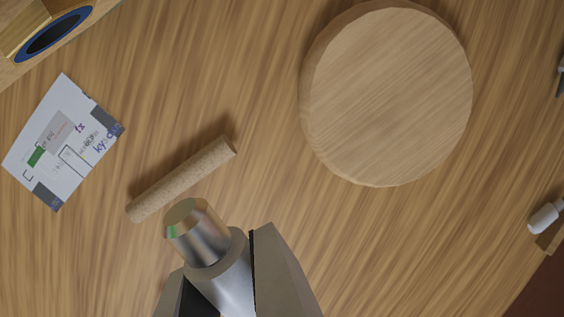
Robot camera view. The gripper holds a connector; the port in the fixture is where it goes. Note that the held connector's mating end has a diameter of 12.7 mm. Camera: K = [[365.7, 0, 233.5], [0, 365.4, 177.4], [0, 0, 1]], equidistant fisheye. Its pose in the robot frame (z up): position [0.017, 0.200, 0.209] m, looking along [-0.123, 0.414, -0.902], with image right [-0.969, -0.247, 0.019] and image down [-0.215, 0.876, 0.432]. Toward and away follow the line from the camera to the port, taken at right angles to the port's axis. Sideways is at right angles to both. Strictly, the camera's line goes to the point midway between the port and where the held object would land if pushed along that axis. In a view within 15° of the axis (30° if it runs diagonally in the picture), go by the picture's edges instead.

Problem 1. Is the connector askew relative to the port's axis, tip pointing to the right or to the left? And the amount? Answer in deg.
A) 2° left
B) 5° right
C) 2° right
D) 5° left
A
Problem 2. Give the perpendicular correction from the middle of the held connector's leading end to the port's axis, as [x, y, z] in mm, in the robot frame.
[0.0, 0.0, 0.1]
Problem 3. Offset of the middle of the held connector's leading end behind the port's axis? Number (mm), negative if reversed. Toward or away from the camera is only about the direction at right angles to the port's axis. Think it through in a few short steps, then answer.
Tip at (178, 211), port at (53, 34)
Gap along the axis ≈ 45.8 mm
Pushed straight in, it lands at (53, 33)
Its miss has a component of 0.0 px away from the viewer
Scale that way ≈ 1.01 px/mm
Offset = 0.0 / 1.01 = 0.0 mm
Answer: 0.0
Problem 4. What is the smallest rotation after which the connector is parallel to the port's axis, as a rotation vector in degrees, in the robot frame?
[3, 3, 0]
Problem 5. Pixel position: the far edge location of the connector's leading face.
(173, 205)
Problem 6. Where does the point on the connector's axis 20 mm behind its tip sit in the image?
(226, 268)
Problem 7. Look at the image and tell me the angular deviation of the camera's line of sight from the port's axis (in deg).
78
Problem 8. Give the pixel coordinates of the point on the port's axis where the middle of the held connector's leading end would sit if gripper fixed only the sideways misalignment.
(178, 211)
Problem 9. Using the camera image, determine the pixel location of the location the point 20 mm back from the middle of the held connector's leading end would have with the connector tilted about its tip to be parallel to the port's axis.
(225, 272)
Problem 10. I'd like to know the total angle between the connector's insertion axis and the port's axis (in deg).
4
